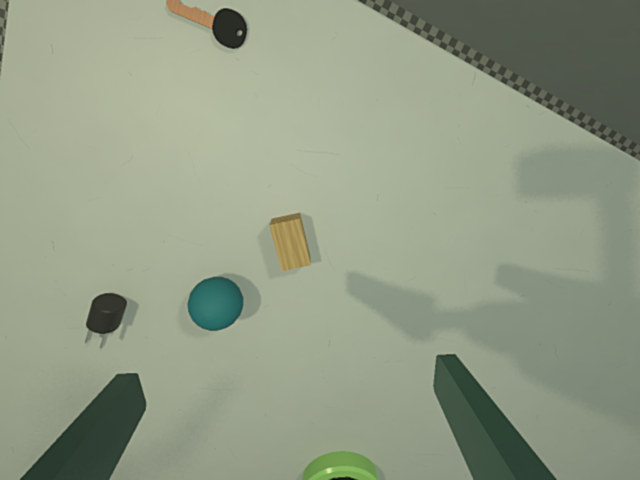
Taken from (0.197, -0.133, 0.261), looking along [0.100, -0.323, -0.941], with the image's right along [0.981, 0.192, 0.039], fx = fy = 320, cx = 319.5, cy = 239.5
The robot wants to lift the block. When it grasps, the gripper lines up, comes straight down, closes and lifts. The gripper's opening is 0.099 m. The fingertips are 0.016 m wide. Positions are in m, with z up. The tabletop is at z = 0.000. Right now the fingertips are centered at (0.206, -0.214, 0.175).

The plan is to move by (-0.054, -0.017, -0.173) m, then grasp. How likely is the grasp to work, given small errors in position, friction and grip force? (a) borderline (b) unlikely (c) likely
b

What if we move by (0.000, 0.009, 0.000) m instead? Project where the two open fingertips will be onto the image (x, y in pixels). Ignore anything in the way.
(142, 367) and (442, 350)

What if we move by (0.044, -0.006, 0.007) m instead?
(267, 435) and (557, 416)

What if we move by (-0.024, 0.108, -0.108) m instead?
(195, 71) and (378, 64)

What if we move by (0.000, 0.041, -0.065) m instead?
(208, 219) and (410, 209)

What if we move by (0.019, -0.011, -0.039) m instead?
(224, 347) and (433, 335)

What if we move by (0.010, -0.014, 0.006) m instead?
(164, 437) and (455, 418)

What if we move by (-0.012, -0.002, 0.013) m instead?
(78, 423) and (410, 402)

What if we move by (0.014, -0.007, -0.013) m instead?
(195, 381) and (450, 366)
